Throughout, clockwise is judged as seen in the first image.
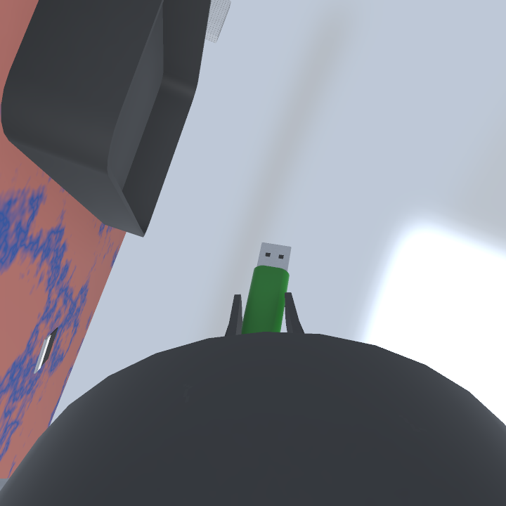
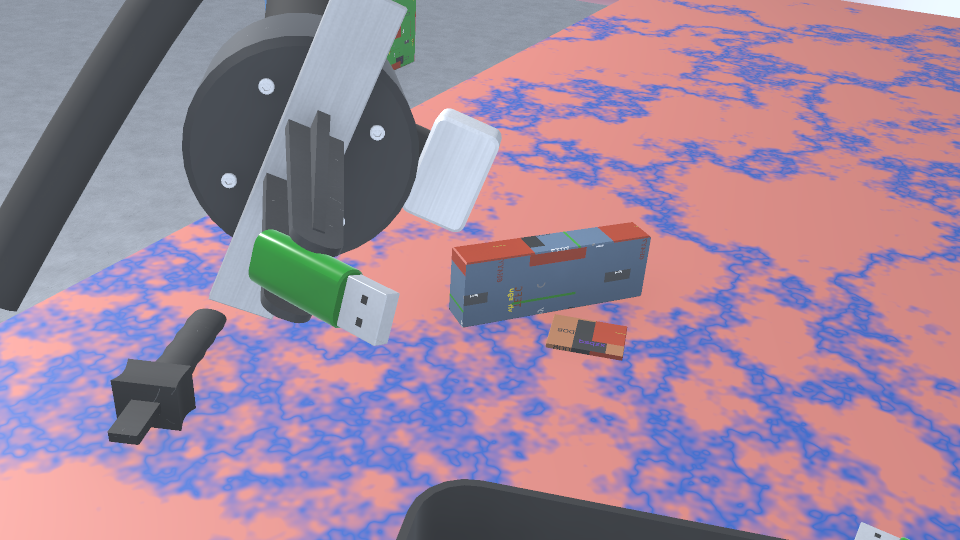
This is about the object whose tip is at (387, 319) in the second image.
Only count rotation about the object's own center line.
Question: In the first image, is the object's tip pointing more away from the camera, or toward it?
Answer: away
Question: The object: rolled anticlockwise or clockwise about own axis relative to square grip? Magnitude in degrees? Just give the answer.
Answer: clockwise, 3 degrees
